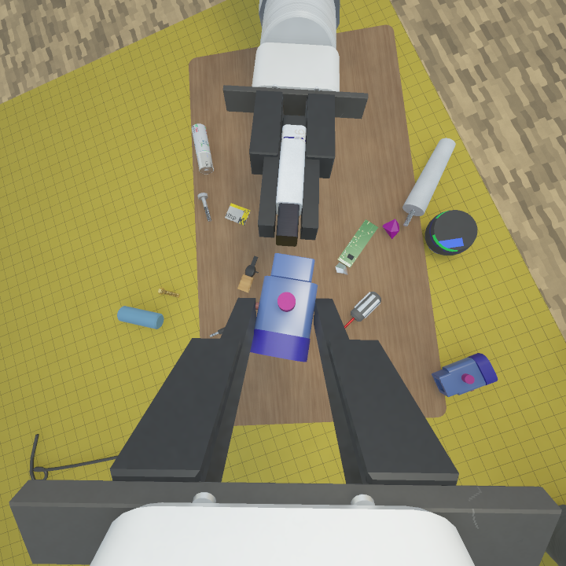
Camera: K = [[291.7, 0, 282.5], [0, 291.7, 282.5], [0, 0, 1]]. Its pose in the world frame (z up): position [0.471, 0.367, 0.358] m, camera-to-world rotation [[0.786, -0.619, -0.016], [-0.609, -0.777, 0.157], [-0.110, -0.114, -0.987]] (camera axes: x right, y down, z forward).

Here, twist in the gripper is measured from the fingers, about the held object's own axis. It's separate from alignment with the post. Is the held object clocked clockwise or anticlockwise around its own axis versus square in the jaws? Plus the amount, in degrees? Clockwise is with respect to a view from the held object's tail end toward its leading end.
anticlockwise, 1°

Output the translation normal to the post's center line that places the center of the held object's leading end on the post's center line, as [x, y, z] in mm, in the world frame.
[-4.9, 3.9, -0.8]

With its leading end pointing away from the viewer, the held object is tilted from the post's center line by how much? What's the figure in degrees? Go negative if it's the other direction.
-8

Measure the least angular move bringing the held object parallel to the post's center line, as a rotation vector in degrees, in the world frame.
[-4, 6, 7]

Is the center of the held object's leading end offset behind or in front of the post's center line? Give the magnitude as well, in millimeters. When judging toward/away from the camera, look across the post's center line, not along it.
in front, 1.5 mm

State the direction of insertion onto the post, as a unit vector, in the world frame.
[0.63, 0.74, -0.24]
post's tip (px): [286, 241]
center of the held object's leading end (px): [294, 261]
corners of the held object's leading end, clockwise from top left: [274, 252], [315, 258], [312, 269], [276, 263]
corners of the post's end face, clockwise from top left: [275, 235], [298, 236], [296, 246], [276, 245]
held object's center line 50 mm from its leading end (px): [281, 337]
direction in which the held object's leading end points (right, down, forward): [0.17, -0.96, 0.20]
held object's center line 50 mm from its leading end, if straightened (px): [290, 337]
